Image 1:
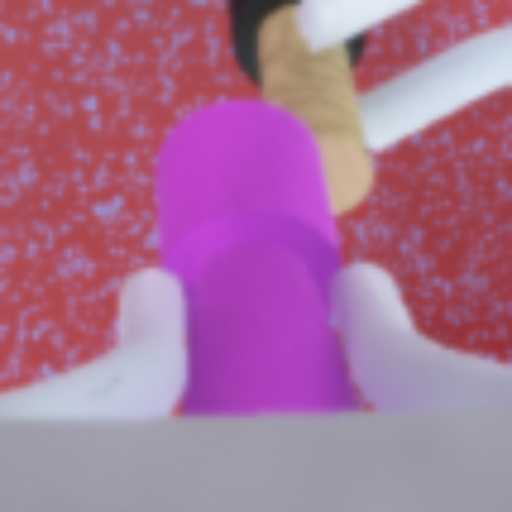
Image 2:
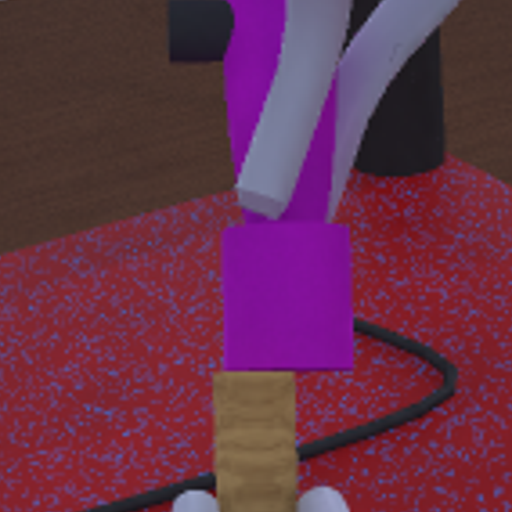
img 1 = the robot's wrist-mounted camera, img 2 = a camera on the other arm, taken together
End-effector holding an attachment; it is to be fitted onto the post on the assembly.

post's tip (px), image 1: (324, 178)
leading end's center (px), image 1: (238, 168)
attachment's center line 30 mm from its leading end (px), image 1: (263, 373)
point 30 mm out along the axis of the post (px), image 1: (359, 385)
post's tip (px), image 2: (253, 372)
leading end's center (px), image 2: (289, 371)
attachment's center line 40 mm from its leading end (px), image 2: (280, 67)
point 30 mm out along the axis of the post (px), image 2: (245, 130)
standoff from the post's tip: 0.3 mm
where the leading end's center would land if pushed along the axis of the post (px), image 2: (289, 373)
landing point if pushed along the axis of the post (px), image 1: (237, 166)

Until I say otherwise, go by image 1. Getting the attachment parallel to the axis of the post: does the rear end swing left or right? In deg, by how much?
left, 1 degree

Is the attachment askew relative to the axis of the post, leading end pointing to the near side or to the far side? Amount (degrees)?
far side, 1 degree

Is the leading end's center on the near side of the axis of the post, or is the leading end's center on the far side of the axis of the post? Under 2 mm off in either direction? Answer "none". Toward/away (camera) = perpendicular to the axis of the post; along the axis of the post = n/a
near side

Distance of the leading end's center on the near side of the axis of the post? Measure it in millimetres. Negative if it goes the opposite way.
2.9

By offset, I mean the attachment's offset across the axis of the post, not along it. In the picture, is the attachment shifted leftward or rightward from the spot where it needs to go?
It's shifted leftward.

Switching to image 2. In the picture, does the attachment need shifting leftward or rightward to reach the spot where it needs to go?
It needs shifting leftward.

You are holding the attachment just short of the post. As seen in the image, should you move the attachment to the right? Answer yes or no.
No
